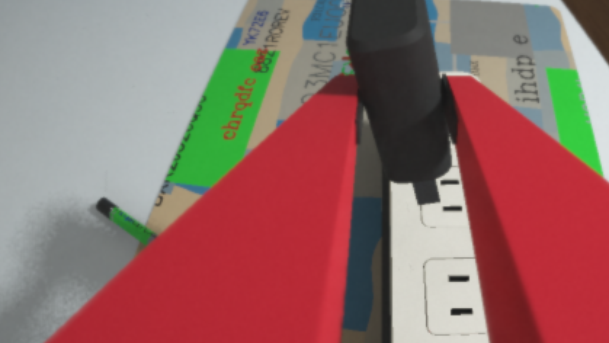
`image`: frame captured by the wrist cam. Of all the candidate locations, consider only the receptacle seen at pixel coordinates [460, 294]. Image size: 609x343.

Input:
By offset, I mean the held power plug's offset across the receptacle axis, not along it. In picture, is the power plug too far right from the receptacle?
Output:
No

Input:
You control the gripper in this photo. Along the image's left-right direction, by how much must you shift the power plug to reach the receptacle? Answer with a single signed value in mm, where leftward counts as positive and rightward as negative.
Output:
-15.7 mm

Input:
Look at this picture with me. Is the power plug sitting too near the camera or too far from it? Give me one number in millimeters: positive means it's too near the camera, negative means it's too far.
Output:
-9.5 mm

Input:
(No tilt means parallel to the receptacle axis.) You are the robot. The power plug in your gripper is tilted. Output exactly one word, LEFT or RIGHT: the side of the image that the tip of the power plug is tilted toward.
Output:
RIGHT

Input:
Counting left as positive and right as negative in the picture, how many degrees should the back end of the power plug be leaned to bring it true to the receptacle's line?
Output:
-13°

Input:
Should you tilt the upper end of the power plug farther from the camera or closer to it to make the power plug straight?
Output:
closer

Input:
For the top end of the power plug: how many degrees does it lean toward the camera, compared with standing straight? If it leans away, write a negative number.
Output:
-2°

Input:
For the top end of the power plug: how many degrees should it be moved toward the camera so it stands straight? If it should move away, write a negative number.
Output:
+2°
